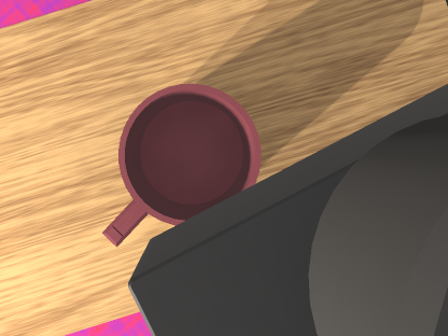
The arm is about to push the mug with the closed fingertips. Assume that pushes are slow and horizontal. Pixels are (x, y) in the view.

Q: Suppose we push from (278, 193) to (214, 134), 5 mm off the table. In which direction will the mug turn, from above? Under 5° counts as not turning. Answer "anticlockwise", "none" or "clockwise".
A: anticlockwise
